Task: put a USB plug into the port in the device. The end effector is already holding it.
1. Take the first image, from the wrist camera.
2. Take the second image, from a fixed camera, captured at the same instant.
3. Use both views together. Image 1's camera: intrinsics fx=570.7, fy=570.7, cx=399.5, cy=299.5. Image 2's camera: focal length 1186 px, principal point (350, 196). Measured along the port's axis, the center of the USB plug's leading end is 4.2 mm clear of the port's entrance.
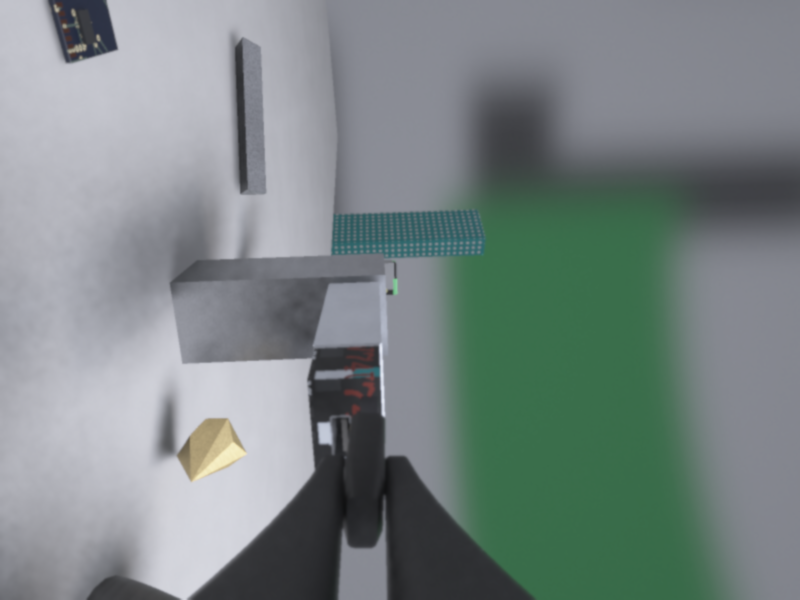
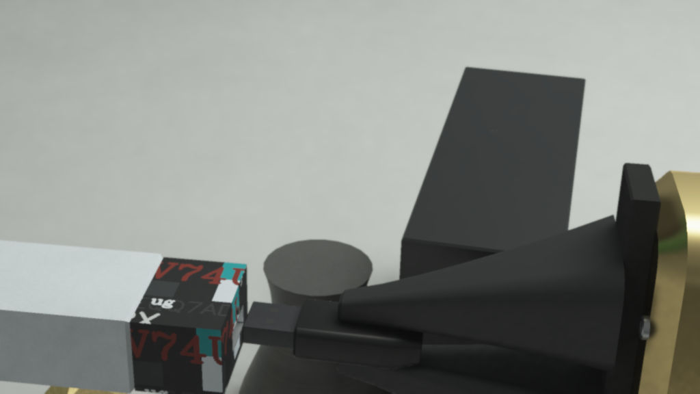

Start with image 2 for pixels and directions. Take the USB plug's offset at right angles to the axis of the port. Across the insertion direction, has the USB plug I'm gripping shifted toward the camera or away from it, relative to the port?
It has shifted toward the camera.

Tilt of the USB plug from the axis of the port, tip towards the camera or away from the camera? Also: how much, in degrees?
towards, 1 degree

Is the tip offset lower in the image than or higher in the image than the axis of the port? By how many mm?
higher, 1.8 mm

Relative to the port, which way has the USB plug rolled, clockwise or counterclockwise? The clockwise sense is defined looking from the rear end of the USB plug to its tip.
clockwise

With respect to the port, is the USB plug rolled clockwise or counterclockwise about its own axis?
clockwise

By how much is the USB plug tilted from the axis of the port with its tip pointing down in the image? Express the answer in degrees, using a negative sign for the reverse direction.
-1

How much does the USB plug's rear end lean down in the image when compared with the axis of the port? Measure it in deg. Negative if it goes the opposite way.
+1
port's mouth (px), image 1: (341, 437)
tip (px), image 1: (369, 416)
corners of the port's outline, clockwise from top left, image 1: (331, 417), (349, 416), (351, 456), (334, 457)
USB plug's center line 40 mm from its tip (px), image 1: (362, 521)
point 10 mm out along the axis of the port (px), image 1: (339, 458)
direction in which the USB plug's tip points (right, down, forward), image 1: [-0.02, -0.30, 0.95]
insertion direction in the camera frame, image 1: [-0.05, -0.31, 0.95]
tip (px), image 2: (247, 321)
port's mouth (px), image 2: (237, 328)
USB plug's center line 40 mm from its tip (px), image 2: (420, 341)
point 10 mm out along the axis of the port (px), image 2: (278, 332)
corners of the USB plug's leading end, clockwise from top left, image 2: (253, 300), (252, 317), (241, 343), (242, 326)
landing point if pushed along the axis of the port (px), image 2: (229, 320)
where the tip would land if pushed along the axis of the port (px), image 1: (369, 408)
